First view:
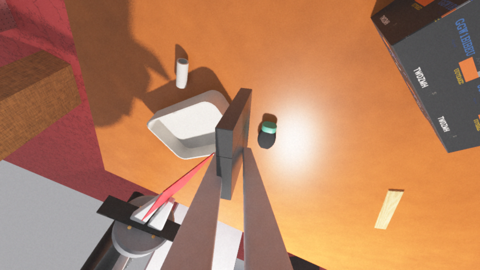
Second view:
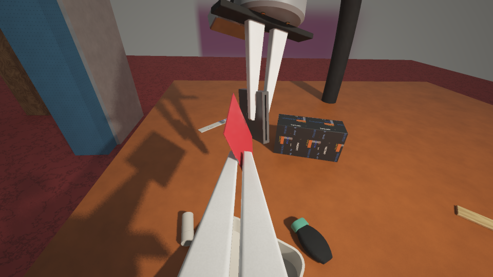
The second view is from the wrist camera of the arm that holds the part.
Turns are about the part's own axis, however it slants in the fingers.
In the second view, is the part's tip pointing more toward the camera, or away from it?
away

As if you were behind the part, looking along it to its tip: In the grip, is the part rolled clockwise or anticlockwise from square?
anticlockwise

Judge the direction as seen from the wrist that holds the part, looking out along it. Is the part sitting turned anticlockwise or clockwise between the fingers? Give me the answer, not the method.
anticlockwise

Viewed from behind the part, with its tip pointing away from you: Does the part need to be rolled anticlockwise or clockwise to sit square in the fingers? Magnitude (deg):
clockwise, 25 deg
